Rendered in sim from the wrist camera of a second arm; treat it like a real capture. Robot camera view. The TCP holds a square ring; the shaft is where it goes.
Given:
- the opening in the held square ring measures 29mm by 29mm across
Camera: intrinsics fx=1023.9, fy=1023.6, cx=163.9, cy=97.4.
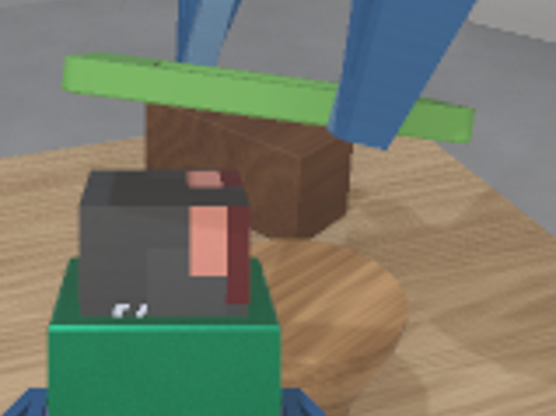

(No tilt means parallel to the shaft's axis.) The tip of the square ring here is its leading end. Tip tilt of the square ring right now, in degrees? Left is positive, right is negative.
+7°
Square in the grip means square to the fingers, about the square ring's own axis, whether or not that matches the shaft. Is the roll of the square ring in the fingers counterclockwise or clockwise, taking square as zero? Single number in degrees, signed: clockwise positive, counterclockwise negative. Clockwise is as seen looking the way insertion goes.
19
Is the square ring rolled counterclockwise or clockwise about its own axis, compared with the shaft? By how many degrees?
Clockwise, 2 degrees
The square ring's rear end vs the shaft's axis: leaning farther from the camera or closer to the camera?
Farther
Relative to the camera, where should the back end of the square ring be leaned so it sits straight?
Toward the camera
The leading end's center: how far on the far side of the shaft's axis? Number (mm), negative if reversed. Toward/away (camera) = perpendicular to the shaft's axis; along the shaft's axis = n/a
1.6
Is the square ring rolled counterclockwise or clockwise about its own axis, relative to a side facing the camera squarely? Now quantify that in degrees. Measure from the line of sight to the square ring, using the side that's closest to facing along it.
Counterclockwise, 4 degrees
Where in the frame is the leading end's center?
(253, 105)
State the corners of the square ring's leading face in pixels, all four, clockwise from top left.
(57, 91), (98, 77), (394, 115), (475, 146)
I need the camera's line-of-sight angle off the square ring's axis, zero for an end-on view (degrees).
87 degrees
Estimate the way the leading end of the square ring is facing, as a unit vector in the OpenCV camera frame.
[-0.13, 0.99, 0.06]
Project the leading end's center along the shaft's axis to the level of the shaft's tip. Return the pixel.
(252, 184)
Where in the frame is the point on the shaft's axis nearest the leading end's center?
(164, 106)
